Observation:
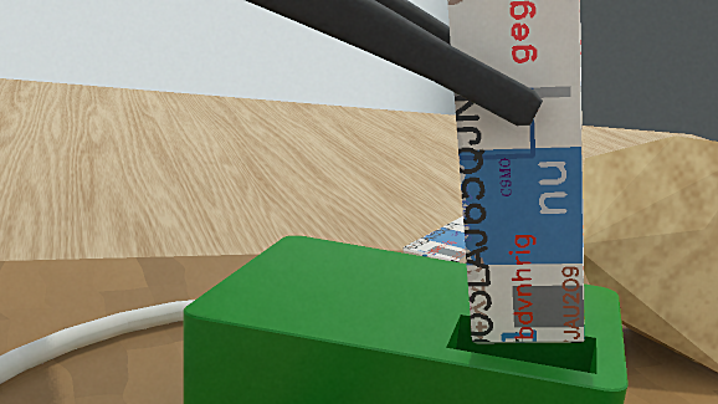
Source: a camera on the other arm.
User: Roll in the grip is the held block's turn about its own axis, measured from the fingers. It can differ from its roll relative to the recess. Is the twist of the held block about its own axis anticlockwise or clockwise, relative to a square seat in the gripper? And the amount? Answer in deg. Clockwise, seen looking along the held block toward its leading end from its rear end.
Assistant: 2 degrees anticlockwise
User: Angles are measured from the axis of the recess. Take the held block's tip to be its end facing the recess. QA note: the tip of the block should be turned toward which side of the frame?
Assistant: Left
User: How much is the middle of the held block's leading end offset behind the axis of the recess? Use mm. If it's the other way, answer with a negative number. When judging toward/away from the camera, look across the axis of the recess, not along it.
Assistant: -1.9
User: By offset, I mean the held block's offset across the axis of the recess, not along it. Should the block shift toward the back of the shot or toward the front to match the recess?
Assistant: Toward the back
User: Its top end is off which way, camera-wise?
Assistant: Toward the camera.
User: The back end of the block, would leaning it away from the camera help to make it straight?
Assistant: Yes
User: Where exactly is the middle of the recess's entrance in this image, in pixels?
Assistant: (524, 342)
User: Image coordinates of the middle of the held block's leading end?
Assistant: (529, 333)
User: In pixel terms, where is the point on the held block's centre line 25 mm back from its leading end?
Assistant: (524, 214)
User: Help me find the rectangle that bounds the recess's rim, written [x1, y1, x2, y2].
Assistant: [446, 314, 597, 374]
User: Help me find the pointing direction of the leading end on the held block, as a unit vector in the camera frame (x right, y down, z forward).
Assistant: [0.05, 0.93, 0.37]
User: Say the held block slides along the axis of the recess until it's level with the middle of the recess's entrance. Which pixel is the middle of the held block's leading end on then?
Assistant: (527, 346)
